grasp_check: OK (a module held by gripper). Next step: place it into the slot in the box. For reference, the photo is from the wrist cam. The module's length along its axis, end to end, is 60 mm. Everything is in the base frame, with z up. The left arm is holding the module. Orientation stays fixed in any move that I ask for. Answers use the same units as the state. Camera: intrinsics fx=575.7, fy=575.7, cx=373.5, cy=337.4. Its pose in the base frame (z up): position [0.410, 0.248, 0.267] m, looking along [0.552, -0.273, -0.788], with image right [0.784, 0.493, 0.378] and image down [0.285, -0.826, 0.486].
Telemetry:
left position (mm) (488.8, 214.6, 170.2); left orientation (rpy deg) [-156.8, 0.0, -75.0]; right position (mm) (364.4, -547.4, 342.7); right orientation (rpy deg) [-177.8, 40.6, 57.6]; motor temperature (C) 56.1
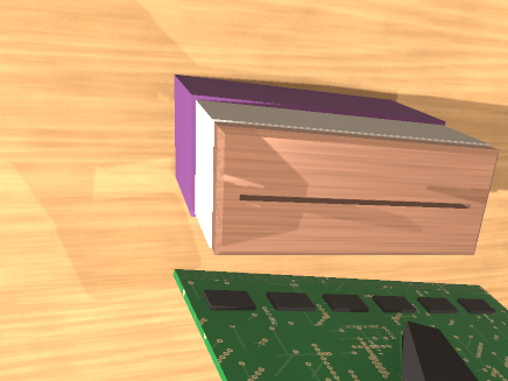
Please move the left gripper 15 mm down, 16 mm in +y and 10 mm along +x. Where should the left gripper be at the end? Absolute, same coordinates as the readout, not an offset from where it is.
(498.8, 230.6, 155.2)

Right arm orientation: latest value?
[-177.8, 40.6, 57.6]

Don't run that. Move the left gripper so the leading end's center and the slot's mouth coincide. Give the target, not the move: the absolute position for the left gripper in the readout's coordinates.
(514.4, 227.7, 106.4)
